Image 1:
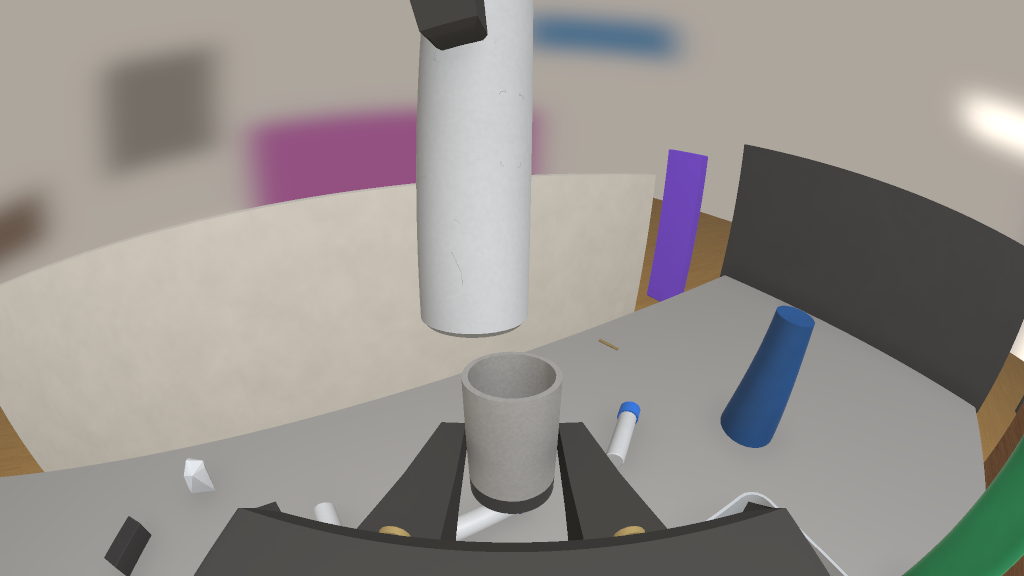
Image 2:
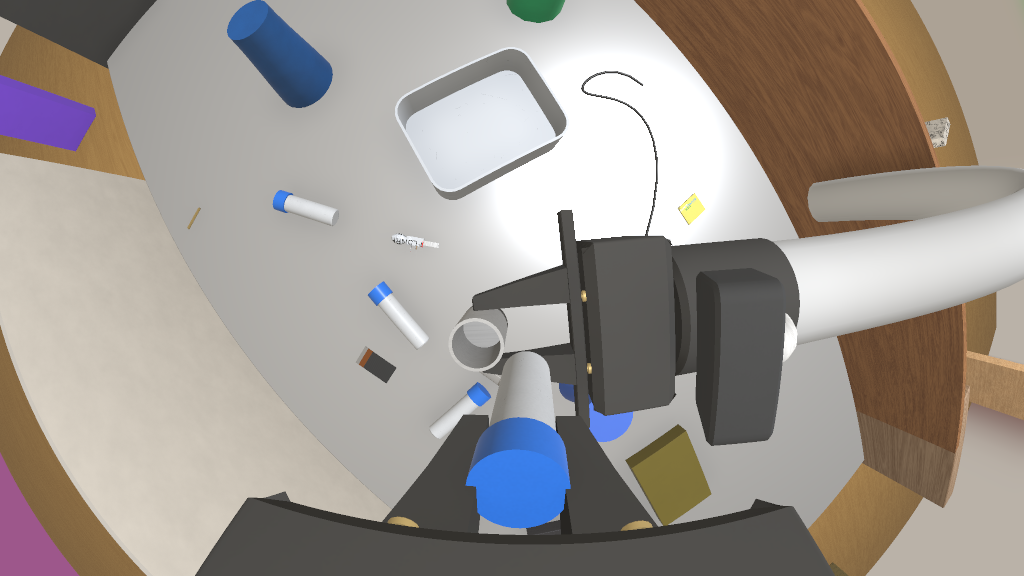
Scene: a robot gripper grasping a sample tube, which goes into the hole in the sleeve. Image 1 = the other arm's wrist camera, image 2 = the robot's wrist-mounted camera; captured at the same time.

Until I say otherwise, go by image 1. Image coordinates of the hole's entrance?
(511, 374)
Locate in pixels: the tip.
(474, 319)
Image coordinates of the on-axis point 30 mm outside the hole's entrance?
(512, 256)
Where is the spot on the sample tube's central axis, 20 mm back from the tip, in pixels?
(473, 201)
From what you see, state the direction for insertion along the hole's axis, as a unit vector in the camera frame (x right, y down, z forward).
[0.00, 0.96, 0.29]
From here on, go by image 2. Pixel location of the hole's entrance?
(475, 345)
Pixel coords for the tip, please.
(526, 372)
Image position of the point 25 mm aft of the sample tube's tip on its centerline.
(524, 399)
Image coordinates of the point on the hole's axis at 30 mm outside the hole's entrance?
(465, 368)
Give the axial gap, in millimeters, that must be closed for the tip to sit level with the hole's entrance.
23.6 mm
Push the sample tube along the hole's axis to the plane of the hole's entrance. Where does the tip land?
(526, 354)
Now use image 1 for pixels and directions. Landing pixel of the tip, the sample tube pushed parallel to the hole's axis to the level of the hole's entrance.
(479, 427)
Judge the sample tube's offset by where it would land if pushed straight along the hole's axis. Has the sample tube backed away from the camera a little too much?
No
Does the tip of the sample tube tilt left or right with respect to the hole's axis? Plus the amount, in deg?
left, 1 degree
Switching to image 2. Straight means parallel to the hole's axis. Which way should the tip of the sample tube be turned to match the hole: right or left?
Left
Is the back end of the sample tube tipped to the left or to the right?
left
